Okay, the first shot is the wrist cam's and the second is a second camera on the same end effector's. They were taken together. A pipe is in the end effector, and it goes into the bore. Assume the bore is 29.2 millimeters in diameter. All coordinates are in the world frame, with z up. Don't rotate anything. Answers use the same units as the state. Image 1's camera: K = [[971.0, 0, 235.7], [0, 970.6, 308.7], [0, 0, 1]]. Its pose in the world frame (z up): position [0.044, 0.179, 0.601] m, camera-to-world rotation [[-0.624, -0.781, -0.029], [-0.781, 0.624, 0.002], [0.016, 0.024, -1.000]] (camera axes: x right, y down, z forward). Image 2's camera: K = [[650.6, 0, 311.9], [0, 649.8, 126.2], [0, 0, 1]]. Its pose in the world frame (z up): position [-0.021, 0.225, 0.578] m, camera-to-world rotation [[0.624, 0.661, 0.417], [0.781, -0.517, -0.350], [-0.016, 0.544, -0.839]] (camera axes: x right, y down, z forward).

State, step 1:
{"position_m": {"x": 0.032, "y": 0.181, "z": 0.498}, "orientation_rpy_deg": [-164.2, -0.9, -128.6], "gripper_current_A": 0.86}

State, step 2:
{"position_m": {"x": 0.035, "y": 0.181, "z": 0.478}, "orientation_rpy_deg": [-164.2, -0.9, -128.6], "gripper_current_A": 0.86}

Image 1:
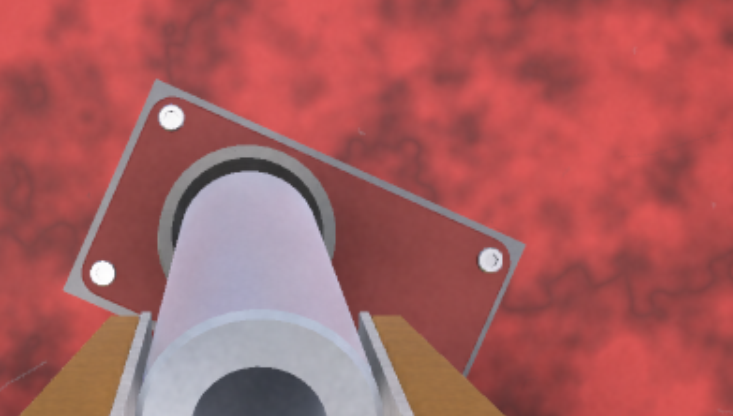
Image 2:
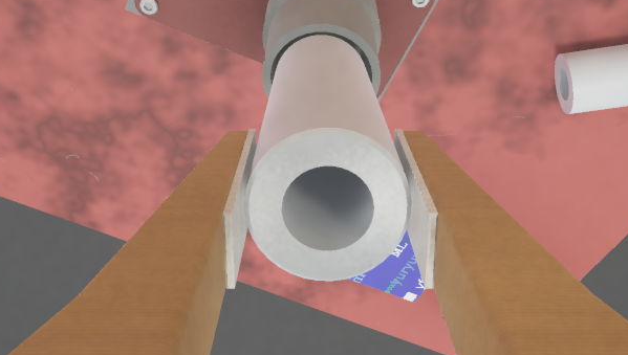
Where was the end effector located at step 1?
{"x": 0.032, "y": 0.181, "z": 0.498}
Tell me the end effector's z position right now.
0.478
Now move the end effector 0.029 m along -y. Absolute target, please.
{"x": 0.035, "y": 0.152, "z": 0.478}
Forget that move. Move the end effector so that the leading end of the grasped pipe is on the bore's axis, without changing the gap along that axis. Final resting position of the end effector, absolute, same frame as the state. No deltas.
{"x": 0.036, "y": 0.180, "z": 0.478}
